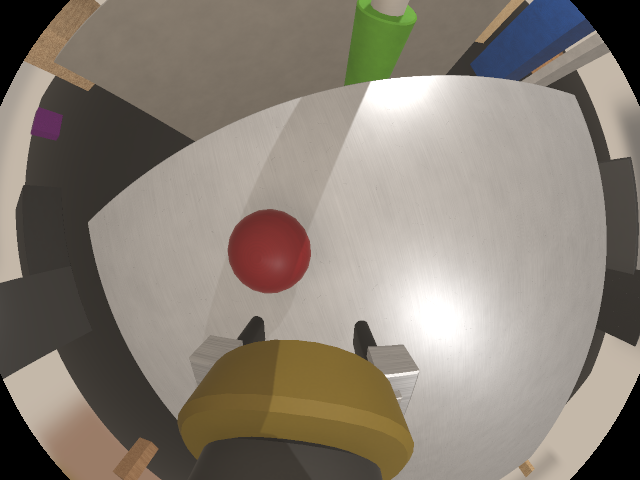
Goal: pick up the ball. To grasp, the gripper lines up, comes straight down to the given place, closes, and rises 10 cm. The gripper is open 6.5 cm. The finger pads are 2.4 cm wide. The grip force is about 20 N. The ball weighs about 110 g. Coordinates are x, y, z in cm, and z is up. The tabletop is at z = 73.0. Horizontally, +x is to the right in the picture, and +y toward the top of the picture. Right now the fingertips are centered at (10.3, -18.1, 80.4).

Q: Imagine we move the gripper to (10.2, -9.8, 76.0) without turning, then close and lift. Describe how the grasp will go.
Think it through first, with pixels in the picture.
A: Open fingertips: (272, 216) and (348, 218)
Their height above the table: 3.0 cm
Way in: a finger hits the ball at (254, 230).
Answer: A finger hits the ball on the way in.

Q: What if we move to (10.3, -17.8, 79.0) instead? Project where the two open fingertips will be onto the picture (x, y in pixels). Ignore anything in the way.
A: (269, 319) and (351, 322)

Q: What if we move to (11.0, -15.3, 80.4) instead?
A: (271, 295) and (364, 298)
